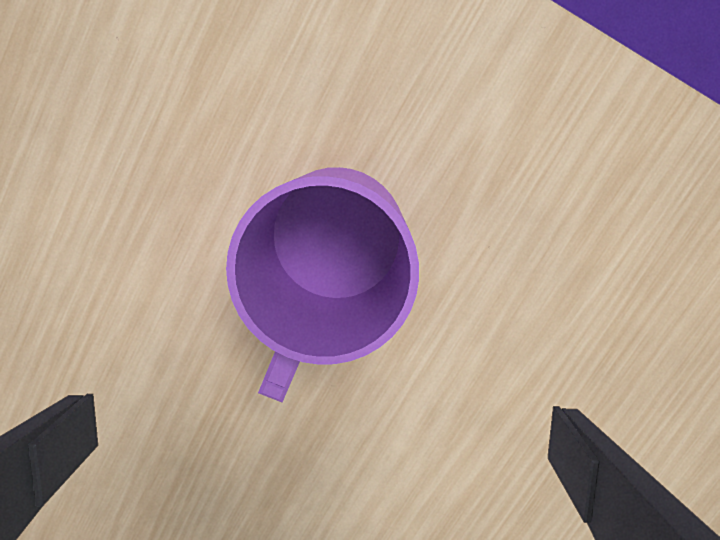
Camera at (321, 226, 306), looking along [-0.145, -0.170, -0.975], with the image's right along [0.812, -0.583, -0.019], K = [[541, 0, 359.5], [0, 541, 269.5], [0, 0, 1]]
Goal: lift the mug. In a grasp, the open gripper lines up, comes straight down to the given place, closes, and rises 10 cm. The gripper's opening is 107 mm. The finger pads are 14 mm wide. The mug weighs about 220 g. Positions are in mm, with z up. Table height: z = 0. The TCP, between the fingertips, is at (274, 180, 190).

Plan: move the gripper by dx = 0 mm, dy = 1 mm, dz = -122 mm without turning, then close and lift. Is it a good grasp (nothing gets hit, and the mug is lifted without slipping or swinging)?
Yes.

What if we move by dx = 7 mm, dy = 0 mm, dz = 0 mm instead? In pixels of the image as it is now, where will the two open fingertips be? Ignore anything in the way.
(118, 404) and (574, 416)

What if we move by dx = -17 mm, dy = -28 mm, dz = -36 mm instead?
(173, 458) and (512, 468)

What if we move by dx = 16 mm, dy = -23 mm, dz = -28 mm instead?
(237, 403) and (606, 413)

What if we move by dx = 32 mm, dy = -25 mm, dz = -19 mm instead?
(282, 391) and (680, 402)
